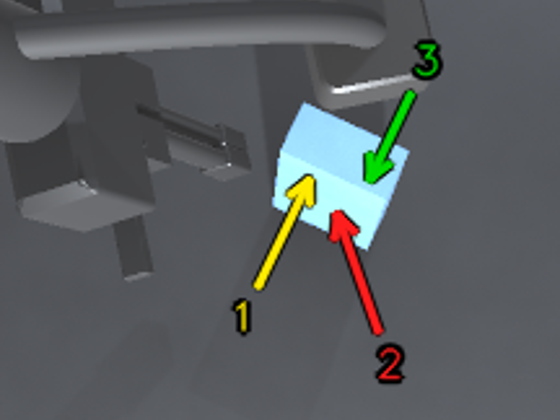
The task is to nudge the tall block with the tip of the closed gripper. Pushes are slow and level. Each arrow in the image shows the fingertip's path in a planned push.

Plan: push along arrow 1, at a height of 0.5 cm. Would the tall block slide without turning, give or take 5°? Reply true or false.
false
